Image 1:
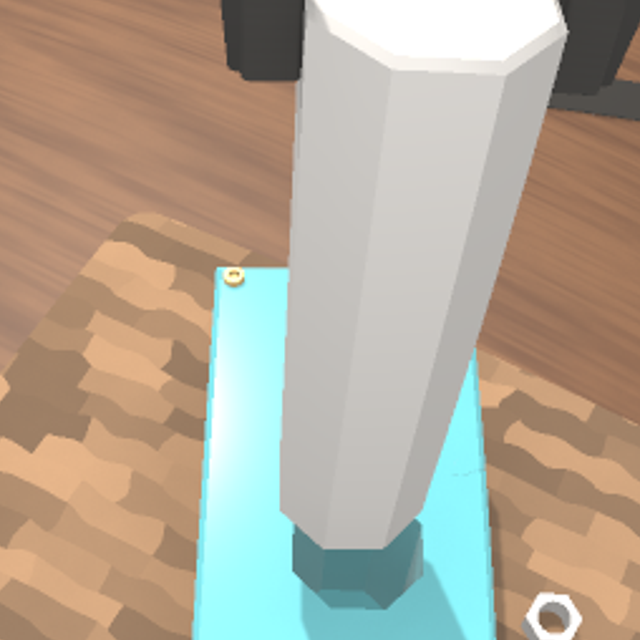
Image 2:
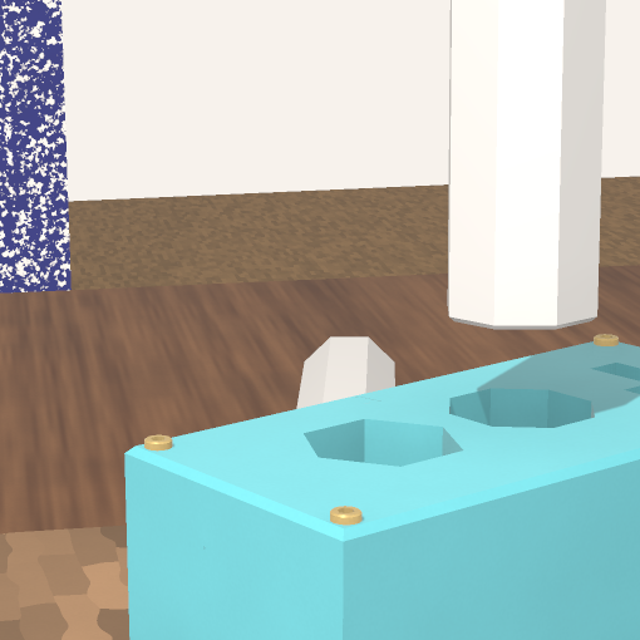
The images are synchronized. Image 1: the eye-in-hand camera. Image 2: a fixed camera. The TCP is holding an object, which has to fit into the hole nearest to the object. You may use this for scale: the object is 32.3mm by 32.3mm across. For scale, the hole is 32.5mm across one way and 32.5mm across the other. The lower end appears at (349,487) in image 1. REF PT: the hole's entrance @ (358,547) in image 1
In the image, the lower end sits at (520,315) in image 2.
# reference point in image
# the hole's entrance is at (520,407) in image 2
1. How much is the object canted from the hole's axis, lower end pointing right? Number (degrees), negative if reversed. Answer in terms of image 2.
0
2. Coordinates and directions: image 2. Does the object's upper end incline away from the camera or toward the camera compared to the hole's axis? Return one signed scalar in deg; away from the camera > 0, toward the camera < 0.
1
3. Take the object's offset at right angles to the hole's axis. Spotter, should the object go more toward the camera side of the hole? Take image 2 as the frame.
No
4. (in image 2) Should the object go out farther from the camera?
Yes
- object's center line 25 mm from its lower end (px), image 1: (359,432)
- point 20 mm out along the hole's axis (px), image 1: (364,512)
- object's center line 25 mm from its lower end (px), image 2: (522,207)
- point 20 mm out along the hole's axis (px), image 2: (523,324)
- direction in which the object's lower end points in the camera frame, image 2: [0.04, 0.97, 0.23]
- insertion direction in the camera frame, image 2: [0.04, 0.97, 0.25]
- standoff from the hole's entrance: 0.0235 m
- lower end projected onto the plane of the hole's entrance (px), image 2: (518,414)
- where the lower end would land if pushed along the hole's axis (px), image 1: (343,530)
